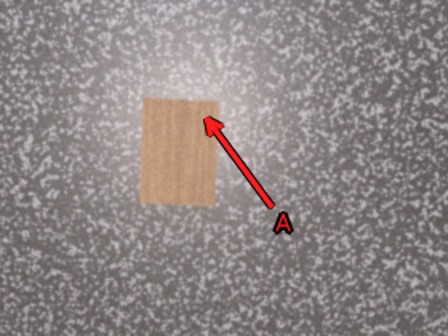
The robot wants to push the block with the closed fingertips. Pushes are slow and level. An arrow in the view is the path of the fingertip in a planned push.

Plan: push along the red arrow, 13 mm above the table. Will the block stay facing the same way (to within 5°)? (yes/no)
no

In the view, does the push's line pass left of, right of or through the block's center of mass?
Right of it

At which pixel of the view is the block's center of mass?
(179, 151)

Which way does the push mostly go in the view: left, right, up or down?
up

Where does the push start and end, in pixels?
From (271, 205) to (207, 119)
